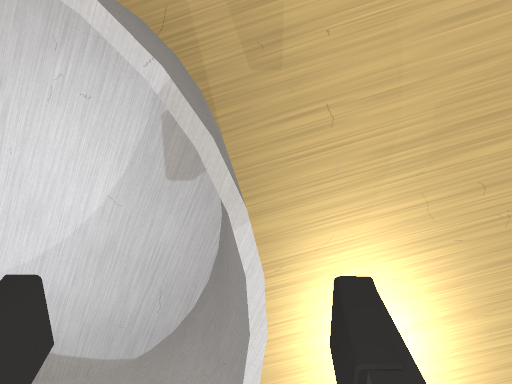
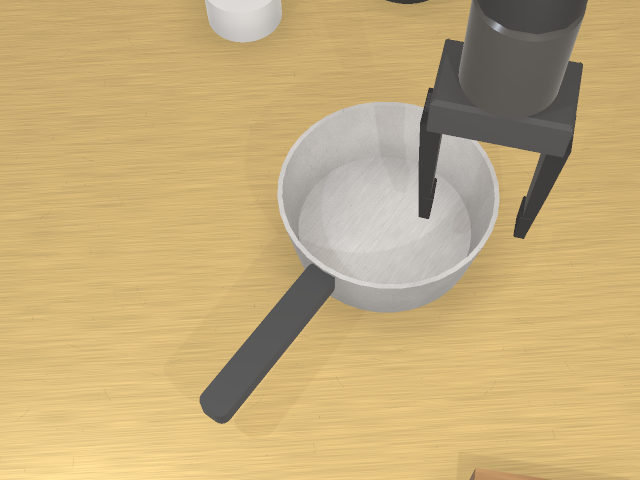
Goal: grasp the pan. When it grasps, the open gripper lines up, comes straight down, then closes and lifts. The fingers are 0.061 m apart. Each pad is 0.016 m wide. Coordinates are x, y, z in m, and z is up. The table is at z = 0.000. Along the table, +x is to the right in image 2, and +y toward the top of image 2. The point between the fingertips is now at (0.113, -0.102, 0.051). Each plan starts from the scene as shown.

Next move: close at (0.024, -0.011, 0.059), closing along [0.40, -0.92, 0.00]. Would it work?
No.

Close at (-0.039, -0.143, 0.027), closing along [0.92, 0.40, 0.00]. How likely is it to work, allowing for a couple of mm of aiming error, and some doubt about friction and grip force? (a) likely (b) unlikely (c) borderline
b

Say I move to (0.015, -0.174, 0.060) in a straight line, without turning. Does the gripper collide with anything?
Yes.
